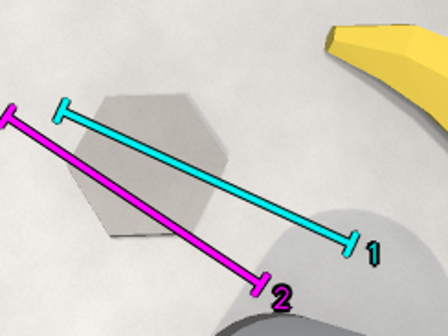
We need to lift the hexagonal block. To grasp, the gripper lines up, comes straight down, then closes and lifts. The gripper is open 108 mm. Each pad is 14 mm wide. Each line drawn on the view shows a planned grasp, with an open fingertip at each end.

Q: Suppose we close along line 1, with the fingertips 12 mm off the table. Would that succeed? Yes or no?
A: Yes
